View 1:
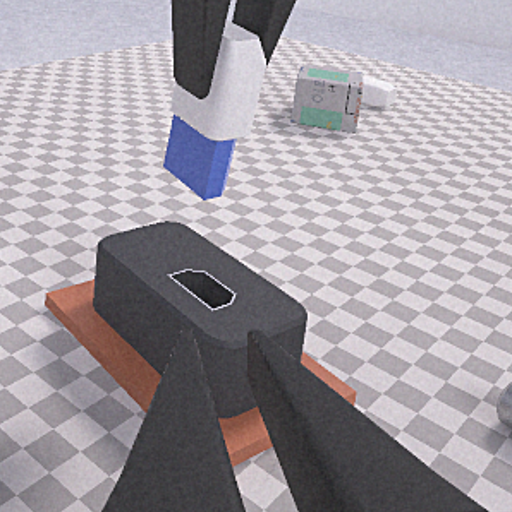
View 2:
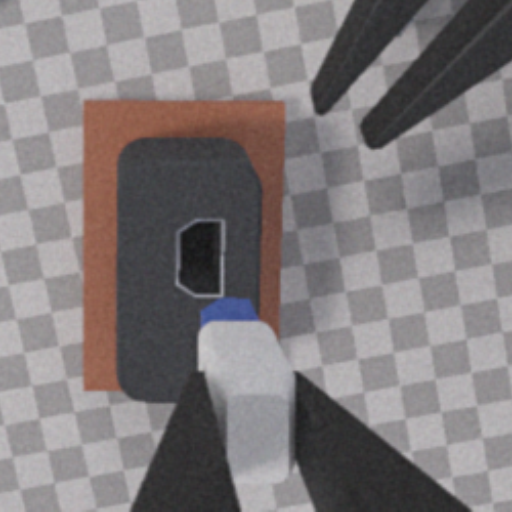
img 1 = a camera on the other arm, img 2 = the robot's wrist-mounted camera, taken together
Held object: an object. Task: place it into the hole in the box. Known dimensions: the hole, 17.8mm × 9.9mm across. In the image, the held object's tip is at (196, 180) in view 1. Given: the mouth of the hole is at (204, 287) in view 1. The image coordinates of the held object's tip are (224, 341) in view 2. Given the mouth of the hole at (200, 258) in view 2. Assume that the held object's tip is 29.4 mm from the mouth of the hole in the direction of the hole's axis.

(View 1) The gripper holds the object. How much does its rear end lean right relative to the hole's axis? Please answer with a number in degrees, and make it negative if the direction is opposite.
5
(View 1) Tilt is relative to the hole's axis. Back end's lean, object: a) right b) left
a
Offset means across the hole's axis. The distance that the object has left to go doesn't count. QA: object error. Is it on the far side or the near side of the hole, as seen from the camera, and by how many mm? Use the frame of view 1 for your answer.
Far side, 2.3 mm
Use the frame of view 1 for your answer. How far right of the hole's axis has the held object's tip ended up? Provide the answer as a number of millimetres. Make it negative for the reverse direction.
-5.2
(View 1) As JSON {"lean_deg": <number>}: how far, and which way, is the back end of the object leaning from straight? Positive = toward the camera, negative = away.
{"lean_deg": 6}
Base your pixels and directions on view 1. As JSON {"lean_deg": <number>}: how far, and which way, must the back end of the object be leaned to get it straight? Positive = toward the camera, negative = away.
{"lean_deg": -6}
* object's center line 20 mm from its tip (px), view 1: (211, 113)
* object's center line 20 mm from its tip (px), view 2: (238, 380)
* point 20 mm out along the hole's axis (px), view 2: (208, 296)
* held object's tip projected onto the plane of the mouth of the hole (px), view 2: (209, 280)
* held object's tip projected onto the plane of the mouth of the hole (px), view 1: (186, 279)
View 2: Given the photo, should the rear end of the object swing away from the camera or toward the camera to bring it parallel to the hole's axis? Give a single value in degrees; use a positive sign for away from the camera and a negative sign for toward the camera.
8
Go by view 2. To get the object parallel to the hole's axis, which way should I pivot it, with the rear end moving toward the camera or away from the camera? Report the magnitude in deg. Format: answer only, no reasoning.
8 degrees away
